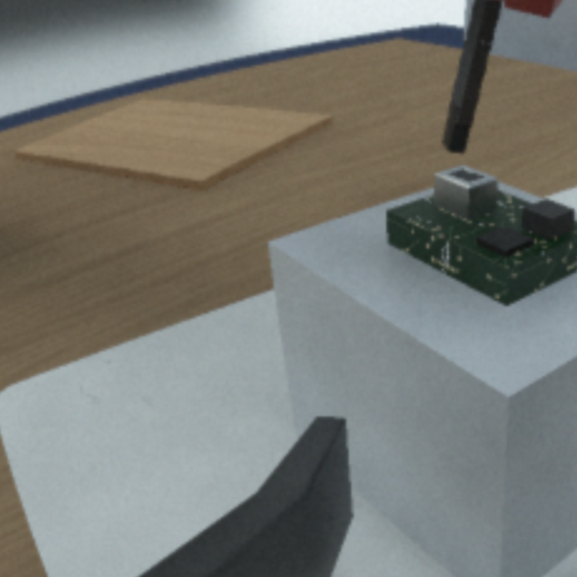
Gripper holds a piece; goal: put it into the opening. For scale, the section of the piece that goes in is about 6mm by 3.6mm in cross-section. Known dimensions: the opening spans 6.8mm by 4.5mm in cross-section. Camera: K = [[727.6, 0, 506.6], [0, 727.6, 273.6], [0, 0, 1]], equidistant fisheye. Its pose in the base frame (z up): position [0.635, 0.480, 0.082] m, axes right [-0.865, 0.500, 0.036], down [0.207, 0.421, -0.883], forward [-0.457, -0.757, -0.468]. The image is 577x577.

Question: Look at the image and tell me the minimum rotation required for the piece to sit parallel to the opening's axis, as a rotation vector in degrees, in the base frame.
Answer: [4, 11, 0]
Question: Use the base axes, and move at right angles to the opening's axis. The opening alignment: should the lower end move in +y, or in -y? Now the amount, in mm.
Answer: 4.0 mm +y
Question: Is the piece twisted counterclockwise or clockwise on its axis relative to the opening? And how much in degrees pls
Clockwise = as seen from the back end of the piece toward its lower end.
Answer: Unclear from this view: probably between 43 degrees clockwise and 2 degrees clockwise. I'd look again from closer, or from another side.
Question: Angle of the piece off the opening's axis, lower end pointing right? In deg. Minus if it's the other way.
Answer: -12
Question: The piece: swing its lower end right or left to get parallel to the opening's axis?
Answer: right
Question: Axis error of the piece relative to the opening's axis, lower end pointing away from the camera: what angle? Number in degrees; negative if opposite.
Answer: -1
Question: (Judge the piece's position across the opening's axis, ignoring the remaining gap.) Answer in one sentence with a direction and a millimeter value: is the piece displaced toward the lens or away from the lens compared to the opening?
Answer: It is displaced 3.1 mm away from the lens.
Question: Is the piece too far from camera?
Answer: Yes
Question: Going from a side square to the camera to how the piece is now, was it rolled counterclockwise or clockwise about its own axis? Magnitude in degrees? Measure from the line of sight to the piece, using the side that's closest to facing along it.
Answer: Unclear from this view: somewhere between 11 degrees clockwise and 31 degrees counterclockwise. I'd look again from closer, or from another side.
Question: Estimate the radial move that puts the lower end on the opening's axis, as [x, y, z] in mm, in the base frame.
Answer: [-1.1, 4.0, 0.0]
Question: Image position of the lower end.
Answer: [452, 148]
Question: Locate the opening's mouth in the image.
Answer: [466, 174]
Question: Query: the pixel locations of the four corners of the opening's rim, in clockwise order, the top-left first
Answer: [447, 173], [462, 168], [485, 176], [469, 181]
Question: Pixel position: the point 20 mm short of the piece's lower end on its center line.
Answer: [474, 57]
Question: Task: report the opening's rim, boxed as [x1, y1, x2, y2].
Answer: [447, 168, 485, 181]
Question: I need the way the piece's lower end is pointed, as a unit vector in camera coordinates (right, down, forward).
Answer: [-0.24, 0.87, 0.43]
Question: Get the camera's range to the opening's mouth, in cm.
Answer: 15.3 cm
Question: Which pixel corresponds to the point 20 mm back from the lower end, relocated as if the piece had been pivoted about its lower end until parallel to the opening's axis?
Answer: [454, 55]
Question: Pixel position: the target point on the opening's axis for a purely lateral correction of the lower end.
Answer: [466, 153]
